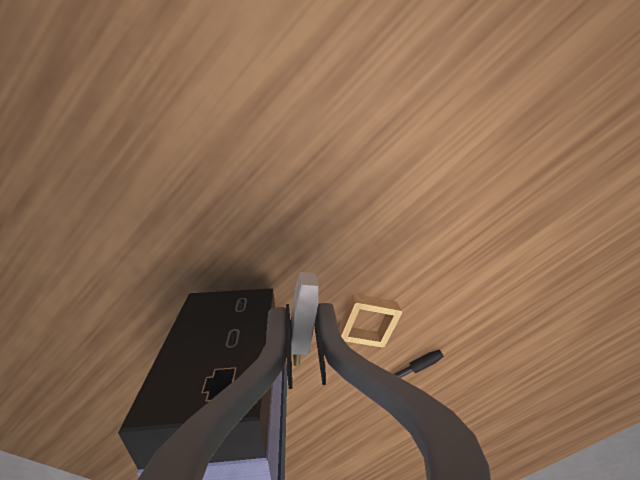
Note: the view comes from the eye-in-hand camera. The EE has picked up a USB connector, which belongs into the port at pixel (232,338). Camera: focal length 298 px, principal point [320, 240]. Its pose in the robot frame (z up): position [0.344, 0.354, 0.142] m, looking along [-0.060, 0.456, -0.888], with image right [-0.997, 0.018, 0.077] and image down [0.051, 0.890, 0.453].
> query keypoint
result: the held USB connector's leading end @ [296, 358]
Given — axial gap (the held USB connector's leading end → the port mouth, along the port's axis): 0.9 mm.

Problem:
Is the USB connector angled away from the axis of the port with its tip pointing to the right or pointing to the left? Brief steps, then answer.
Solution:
Tip at [296, 358]
30 mm back along its center line: [306, 291]
If it were straight, that would be at [291, 296]
The difference has a component of 16.5 px to the right
At about 2.89 px/mm, that's 16.5 / 2.89 = 5.7 mm
Its back end leans asin(5.7 / 30) = 11° that way, so its tip points to the left
=> Left

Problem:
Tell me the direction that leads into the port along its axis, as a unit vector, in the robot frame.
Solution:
[0.00, 1.00, 0.00]

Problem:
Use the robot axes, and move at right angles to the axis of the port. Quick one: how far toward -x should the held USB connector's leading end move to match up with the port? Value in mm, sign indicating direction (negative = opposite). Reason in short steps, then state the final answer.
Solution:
Move to the right ≈ -23.5 mm, along [-0.98, 0.00, -0.20]
Move away from the viewer ≈ 19.1 mm, along [0.20, 0.00, -0.98]
x: -23.5 × -0.98 + 19.1 × 0.2 = 26.8 mm
=> -26.8

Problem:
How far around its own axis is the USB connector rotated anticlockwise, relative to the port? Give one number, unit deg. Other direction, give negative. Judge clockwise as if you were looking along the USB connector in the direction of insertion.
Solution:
+2

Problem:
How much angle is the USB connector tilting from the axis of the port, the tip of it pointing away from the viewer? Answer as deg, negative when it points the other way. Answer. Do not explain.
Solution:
-4

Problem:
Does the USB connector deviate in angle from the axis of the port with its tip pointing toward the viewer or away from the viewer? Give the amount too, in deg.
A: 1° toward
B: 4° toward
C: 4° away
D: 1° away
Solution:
B

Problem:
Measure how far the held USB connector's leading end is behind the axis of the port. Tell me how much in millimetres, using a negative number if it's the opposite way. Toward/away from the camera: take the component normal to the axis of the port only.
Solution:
-19.1

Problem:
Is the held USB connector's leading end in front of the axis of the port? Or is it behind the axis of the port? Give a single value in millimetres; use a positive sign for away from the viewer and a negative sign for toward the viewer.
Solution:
-19.1

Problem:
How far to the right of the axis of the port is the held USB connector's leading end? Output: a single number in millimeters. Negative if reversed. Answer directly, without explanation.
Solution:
+23.5

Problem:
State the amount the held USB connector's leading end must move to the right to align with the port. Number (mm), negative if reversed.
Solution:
-23.5
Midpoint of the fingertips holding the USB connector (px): [301, 311]
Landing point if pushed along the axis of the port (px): [296, 360]
